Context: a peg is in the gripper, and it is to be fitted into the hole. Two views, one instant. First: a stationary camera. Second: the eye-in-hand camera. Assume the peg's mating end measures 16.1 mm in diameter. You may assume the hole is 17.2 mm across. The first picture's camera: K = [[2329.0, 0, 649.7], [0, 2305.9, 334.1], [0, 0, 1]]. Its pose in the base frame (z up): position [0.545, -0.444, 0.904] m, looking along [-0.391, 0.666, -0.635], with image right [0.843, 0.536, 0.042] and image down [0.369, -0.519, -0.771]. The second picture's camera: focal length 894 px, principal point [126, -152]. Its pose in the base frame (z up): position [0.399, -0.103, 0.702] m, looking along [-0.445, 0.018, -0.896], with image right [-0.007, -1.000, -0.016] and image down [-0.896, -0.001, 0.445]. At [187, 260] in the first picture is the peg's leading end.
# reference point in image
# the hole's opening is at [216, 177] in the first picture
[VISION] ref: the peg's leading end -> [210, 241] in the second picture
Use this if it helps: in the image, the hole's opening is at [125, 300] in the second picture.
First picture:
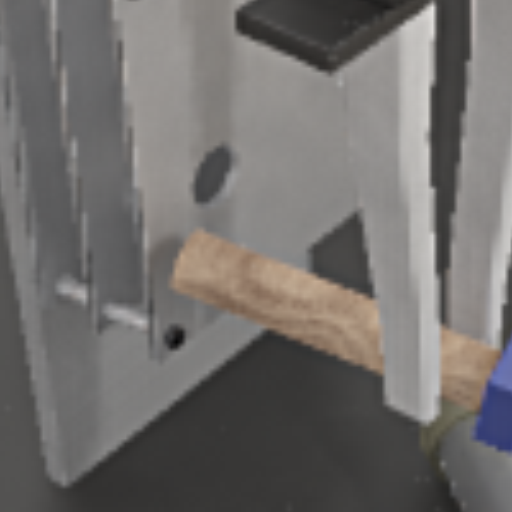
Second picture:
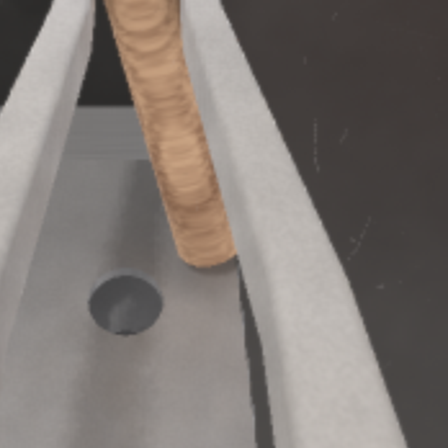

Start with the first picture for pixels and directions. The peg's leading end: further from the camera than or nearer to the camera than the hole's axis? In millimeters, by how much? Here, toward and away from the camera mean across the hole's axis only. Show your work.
The first picture: tip at [187, 260], hole at [216, 177]
The second picture: tip at [210, 241], hole at [125, 300]
Let g be the gap along the axis, d the offset away from the first picture's camera, and s the offset downward in the first picture
s ≈ 21.5 mm
In the first picture it looks 1.9 mm out along the axis: 0.83 g + 0.56 d - 0.01 s = 1.9
In the second picture it looks 20.0 mm across the axis (right is positive): -0.68 d + 0.73 s = 20.0
Solving: g = 6.8 mm, d = -6.3 mm
So: nearer, 6.3 mm
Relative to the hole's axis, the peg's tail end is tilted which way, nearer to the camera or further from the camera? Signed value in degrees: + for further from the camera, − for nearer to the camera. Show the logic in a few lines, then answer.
If it were straight, the peg would be seen about 56° from end-on
It's seen about 75° from end-on
Its tail end leans 75 - 56 = 19° further from the camera, so its tip points nearer to the camera
So: 19
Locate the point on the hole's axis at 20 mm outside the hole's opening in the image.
[279, 205]
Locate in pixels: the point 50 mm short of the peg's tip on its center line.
[376, 336]
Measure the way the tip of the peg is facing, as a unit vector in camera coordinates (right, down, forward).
[-0.93, -0.37, 0.07]
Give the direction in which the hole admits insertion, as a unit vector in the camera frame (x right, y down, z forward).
[-0.84, -0.37, 0.39]
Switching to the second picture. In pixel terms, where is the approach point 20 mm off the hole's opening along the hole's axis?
[124, 238]
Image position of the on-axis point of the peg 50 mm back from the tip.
[157, 53]
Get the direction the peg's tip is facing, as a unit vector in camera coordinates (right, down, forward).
[0.26, 0.94, 0.24]
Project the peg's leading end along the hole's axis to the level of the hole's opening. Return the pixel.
[209, 261]
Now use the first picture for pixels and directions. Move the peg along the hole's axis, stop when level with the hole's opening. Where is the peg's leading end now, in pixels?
[165, 250]
